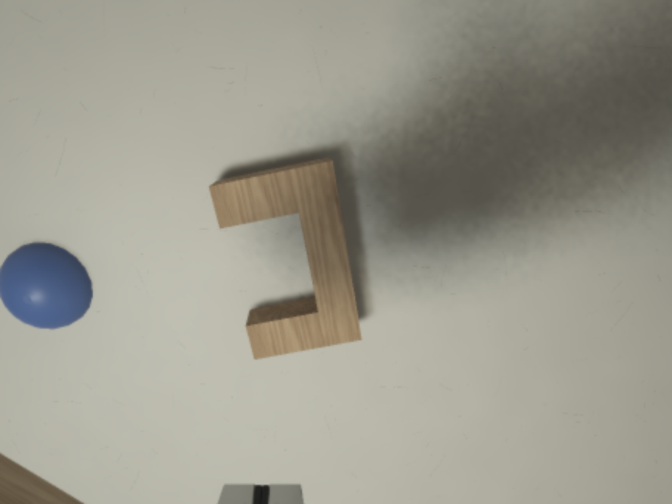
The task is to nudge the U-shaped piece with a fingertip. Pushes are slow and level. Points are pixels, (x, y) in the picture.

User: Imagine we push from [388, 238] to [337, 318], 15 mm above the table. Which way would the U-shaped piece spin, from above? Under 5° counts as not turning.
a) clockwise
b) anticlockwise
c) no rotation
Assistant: a
